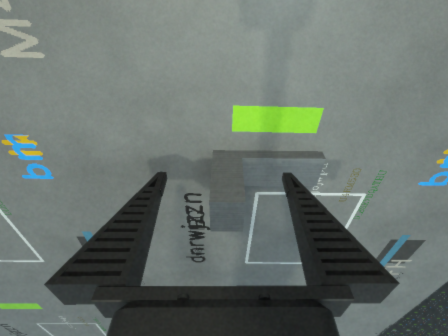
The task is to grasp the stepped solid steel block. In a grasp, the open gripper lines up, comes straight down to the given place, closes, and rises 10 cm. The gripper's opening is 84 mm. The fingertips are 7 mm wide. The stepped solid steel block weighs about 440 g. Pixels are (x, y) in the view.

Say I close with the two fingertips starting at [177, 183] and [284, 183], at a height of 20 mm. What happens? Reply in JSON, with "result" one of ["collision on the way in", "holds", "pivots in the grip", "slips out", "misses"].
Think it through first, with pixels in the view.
Way in: clear.
The fingers overlap it by 32 mm from their tips.
Width at the pads: 22 mm
Once gripped, the pads press on it head-on.
Weight: about 440 g
Center of mass: [245, 181], 14 mm horizontally from the middle of where it's gripped
The pads can hold that.
Answer: {"result": "holds"}
